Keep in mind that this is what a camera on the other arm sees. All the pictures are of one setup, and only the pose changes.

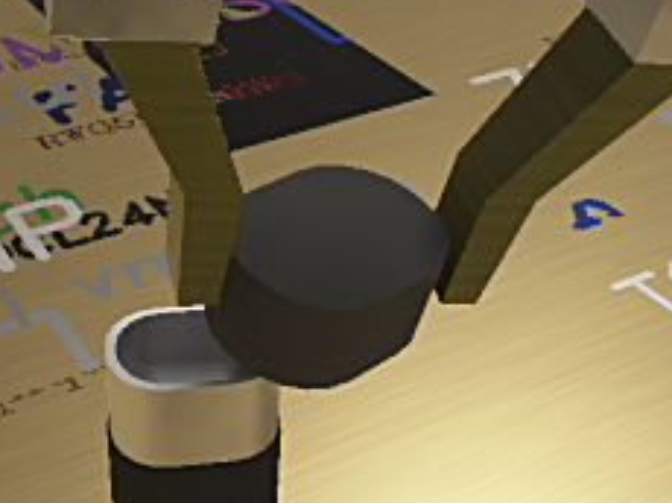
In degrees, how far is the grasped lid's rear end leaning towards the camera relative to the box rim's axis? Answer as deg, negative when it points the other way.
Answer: 5.3
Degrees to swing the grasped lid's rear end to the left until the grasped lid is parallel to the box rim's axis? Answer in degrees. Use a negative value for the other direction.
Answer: 9.9
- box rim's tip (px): (193, 344)
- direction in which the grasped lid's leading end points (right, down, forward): [-0.15, 0.73, 0.67]

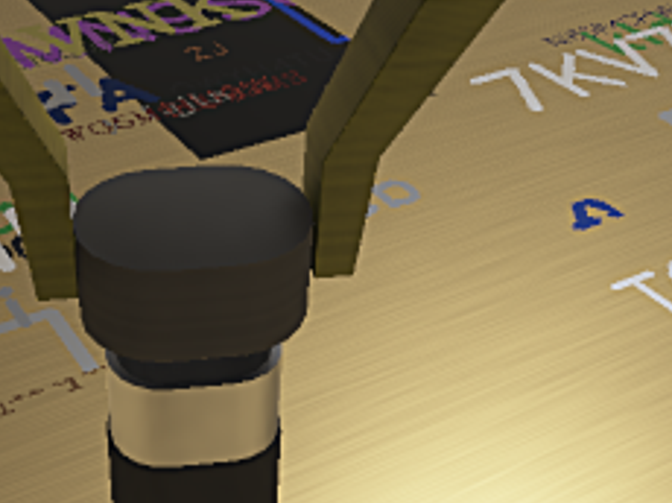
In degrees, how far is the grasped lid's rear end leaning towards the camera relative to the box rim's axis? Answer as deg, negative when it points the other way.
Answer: 0.0
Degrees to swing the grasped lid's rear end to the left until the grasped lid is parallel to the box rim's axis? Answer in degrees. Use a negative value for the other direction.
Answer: 0.0
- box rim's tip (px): (193, 344)
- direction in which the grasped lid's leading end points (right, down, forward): [0.01, 0.80, 0.60]

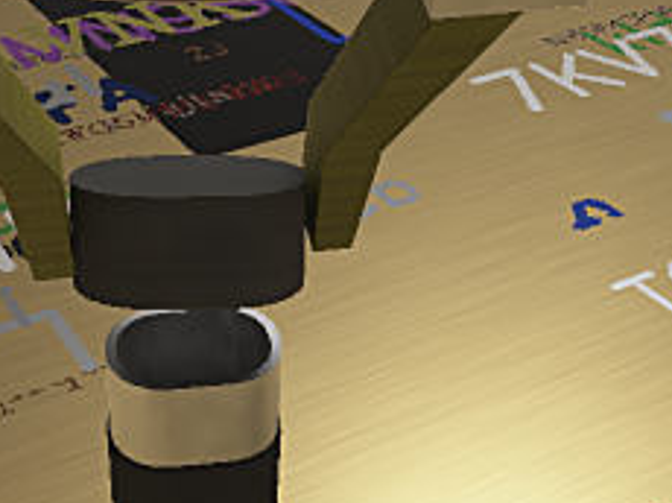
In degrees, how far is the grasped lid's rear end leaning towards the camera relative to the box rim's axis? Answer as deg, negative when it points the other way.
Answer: -18.2
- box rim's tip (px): (193, 344)
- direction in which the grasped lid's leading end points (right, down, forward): [0.01, 0.95, 0.32]

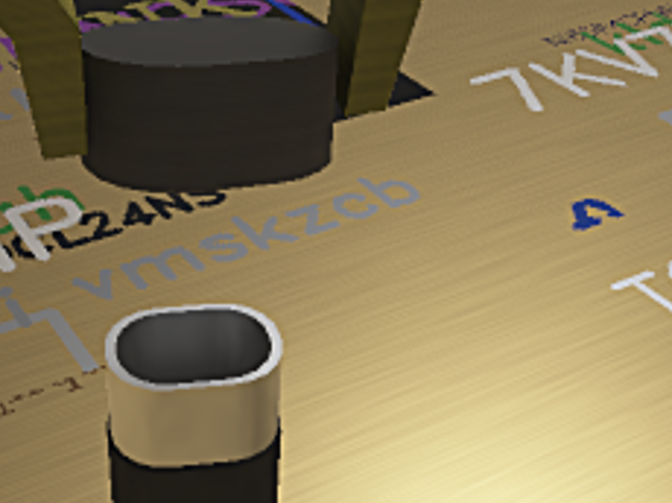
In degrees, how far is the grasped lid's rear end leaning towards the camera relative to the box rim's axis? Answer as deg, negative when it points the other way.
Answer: -11.6
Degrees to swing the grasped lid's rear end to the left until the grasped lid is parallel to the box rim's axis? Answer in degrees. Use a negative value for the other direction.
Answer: 0.8
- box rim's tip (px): (193, 344)
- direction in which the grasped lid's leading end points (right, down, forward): [-0.01, 0.91, 0.42]

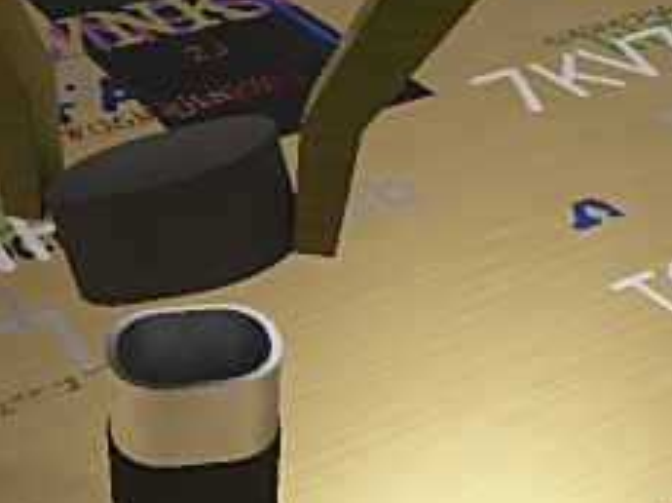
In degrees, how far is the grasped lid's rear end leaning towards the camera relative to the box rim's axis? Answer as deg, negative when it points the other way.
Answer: -14.5
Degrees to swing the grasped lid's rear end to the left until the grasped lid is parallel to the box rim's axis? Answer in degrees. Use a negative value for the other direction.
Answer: -16.5
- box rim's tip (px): (193, 344)
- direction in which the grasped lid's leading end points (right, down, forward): [0.29, 0.89, 0.36]

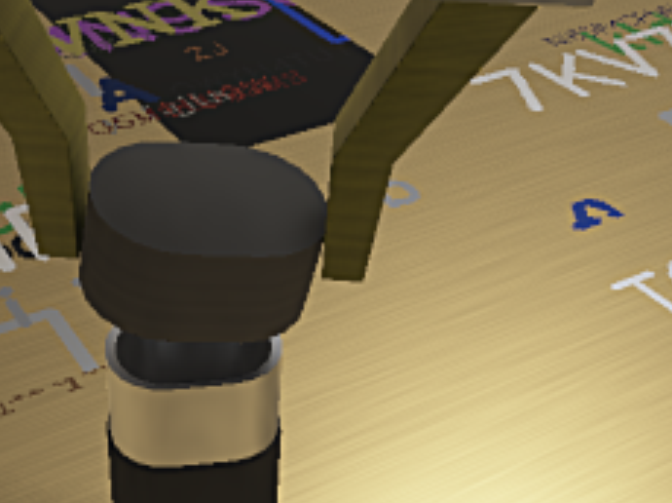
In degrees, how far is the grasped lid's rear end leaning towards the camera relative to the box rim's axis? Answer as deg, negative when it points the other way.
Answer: 3.7
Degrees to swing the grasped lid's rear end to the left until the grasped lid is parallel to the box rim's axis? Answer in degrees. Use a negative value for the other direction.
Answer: 9.3
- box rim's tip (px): (193, 344)
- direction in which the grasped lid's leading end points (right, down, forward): [-0.15, 0.75, 0.64]

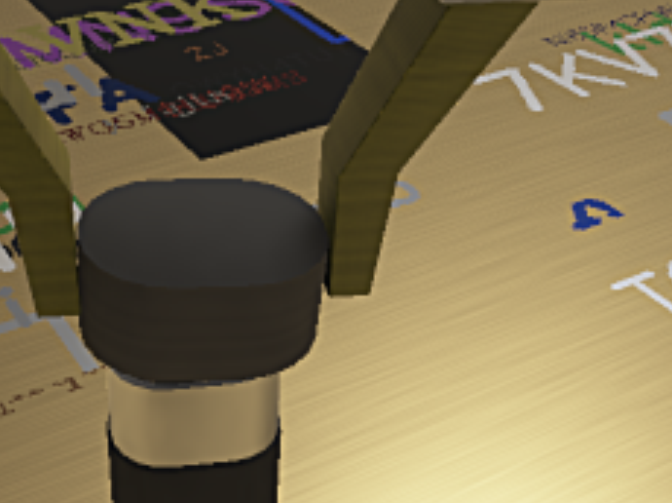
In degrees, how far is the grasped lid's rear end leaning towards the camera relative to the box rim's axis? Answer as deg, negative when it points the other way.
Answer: -0.2
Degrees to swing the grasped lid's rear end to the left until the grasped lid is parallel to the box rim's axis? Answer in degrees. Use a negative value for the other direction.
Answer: 2.9
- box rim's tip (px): (193, 344)
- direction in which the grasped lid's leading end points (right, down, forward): [-0.04, 0.80, 0.59]

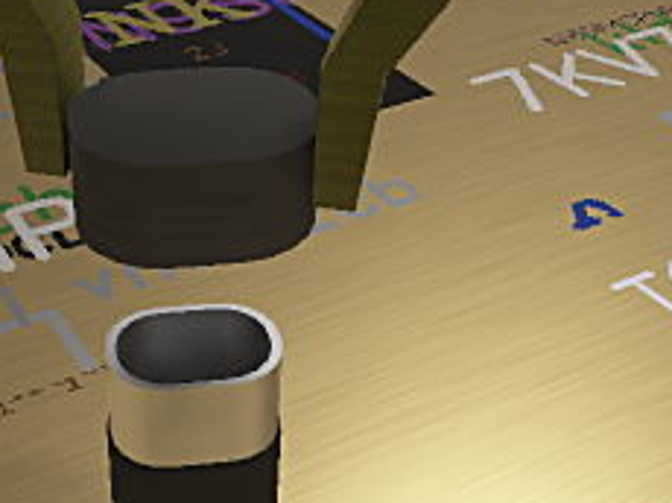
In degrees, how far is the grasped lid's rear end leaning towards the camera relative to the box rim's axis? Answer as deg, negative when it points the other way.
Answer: 0.0
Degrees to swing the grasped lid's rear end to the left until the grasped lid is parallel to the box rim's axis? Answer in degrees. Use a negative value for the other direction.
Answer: 0.1
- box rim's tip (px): (193, 344)
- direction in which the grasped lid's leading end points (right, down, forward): [0.01, 0.80, 0.60]
